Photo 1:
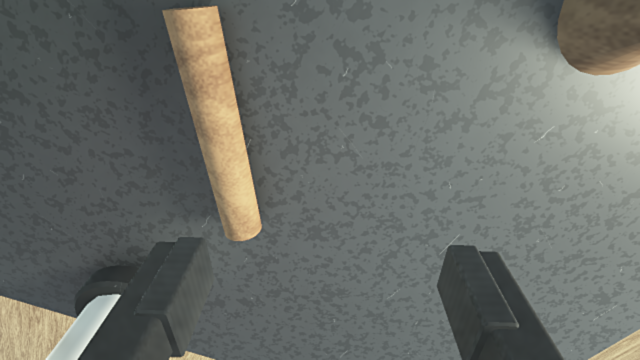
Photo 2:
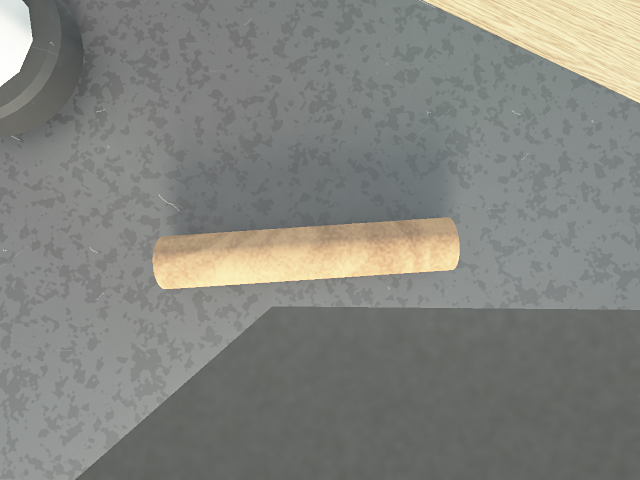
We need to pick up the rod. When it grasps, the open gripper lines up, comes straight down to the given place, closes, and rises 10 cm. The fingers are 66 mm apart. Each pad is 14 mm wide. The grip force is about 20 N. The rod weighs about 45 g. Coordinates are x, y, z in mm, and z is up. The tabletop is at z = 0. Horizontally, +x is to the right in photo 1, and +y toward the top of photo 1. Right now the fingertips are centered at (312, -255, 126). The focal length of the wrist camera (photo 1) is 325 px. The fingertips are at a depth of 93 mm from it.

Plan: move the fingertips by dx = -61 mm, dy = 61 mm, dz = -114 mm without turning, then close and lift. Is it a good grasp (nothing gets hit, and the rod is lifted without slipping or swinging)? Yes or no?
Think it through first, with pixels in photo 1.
Open fingertips: (142, 0) and (274, 1)
Their height above the table: 11 mm
Way in: clear.
The fingers overlap it by 15 mm from their tips.
Width at the pads: 25 mm
Once gripped, the pads press on it head-on.
Weight: about 45 g
Center of mass: (221, 138), 70 mm horizontally from the middle of where it's gripped
The pads can hold that.
Answer: Yes

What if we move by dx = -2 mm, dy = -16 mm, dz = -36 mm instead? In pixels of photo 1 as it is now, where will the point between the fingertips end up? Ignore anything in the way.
(320, 225)

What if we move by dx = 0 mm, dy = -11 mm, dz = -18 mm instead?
(325, 247)

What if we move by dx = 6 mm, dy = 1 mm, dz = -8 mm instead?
(345, 242)

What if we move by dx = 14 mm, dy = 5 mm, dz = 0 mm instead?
(375, 250)
